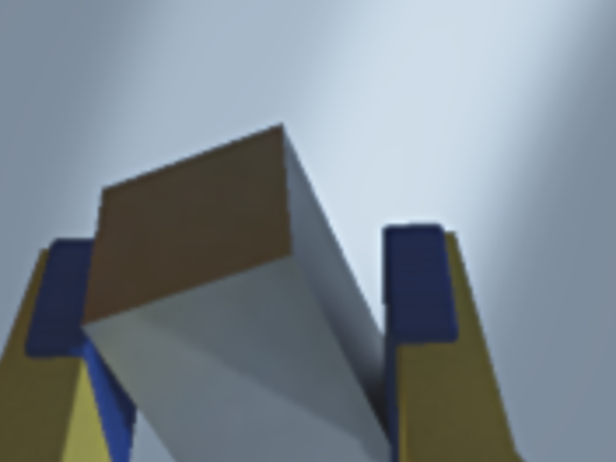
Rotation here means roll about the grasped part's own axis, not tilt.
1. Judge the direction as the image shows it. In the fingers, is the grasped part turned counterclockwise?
Yes
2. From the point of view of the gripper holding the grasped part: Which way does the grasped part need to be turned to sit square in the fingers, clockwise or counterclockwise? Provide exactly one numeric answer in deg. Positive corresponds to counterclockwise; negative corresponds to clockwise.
-18
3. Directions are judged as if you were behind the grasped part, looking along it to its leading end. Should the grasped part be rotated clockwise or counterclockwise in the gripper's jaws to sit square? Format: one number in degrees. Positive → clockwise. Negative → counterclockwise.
18
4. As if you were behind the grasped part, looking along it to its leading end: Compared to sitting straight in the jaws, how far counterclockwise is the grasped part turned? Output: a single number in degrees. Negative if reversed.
18
